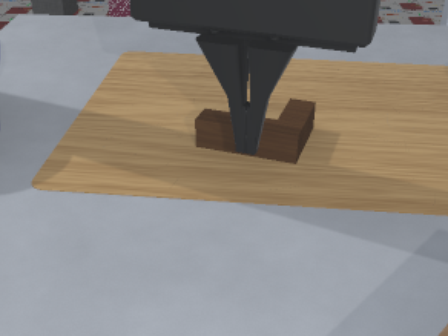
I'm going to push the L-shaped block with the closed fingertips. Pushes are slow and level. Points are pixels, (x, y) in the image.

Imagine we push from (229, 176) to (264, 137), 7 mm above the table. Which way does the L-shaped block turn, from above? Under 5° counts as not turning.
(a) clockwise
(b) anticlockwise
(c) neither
c
